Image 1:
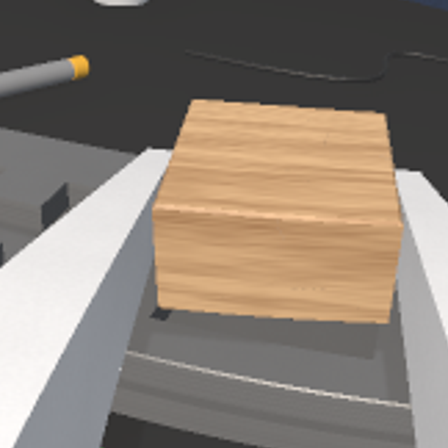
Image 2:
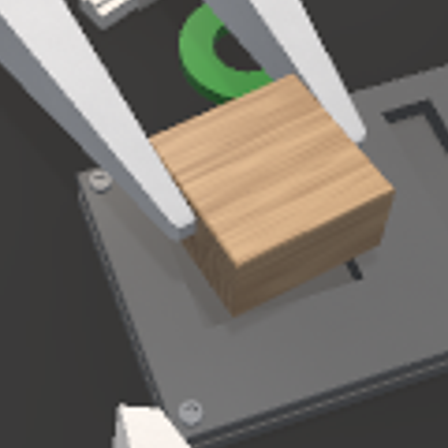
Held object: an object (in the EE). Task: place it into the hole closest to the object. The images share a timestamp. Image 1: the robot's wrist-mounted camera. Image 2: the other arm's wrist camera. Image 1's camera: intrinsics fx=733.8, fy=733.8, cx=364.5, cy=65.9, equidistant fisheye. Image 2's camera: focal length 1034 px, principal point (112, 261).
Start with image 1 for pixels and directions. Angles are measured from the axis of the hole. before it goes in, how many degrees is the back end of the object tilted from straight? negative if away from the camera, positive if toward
+5.1°
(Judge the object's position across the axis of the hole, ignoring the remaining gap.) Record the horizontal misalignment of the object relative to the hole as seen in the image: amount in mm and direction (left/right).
1.3 mm left
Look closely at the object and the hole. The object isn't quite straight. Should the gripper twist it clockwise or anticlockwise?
clockwise
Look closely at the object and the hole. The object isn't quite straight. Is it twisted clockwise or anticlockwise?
anticlockwise
